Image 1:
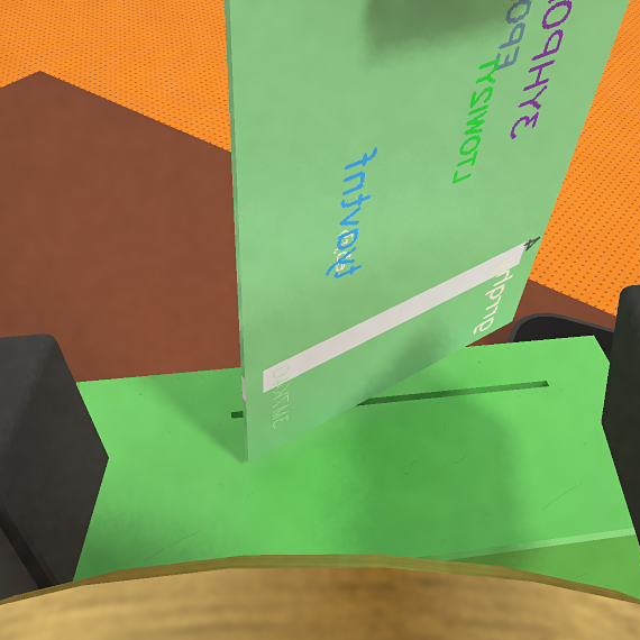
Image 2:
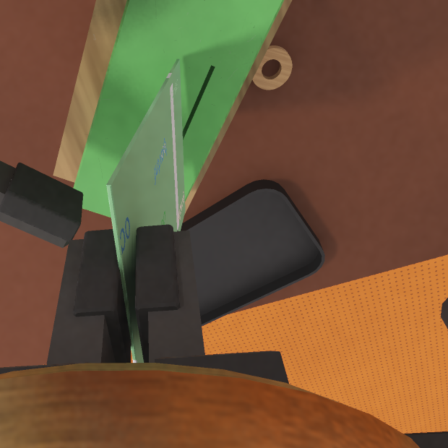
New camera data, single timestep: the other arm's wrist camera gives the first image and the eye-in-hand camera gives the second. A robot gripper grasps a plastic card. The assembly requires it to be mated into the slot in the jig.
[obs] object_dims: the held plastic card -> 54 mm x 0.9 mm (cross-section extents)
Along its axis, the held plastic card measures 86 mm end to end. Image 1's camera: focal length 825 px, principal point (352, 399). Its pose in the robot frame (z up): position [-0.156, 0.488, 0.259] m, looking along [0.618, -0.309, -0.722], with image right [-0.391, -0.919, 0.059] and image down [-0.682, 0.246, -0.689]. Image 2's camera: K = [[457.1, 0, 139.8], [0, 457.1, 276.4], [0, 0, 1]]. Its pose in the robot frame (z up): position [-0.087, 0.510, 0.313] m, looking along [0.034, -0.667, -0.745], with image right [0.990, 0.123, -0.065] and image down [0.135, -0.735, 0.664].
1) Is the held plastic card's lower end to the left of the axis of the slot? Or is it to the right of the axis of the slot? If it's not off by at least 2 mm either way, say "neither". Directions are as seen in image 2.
neither
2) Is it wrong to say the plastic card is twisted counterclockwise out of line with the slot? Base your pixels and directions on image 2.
No
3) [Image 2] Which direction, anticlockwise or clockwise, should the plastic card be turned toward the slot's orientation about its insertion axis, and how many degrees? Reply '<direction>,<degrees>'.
clockwise,25
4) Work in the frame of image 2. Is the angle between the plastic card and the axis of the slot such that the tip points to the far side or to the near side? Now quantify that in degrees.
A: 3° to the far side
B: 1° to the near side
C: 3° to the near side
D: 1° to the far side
A
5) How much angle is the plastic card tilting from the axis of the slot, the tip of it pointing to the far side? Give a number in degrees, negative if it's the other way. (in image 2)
3
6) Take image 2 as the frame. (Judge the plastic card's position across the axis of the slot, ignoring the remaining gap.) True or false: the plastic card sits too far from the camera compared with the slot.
False
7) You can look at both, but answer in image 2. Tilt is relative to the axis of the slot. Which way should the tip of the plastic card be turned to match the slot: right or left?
Left
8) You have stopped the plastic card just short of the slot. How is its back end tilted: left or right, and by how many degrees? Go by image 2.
Left, 8°
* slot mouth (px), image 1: (395, 398)
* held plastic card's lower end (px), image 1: (388, 385)
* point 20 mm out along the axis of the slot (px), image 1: (407, 306)
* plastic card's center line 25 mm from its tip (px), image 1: (409, 280)
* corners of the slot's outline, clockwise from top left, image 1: (236, 411), (541, 381), (544, 386), (237, 417)
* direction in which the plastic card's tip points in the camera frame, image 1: [-0.08, 0.58, 0.81]
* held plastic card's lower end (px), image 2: (181, 142)
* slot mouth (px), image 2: (180, 141)
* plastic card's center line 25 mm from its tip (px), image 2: (170, 174)
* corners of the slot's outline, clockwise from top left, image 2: (209, 68), (213, 69), (156, 201), (152, 200)
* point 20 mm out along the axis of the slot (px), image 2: (180, 169)
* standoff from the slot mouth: 3 mm
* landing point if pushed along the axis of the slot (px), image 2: (181, 138)
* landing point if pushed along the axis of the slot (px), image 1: (386, 399)
